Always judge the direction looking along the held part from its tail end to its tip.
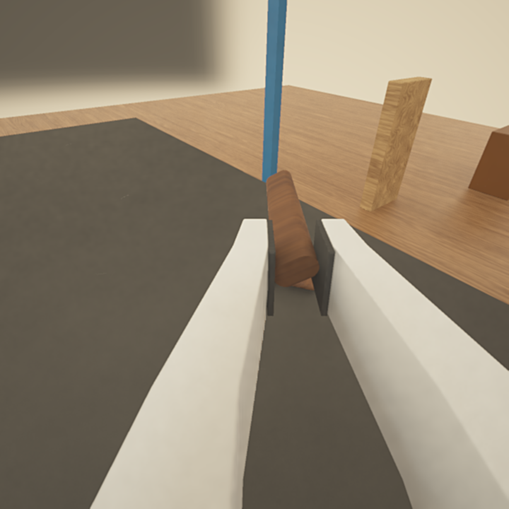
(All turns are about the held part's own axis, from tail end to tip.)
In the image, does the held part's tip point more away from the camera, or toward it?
away
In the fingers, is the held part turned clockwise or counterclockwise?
counterclockwise
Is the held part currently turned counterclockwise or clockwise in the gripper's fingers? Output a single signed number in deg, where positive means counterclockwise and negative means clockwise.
28
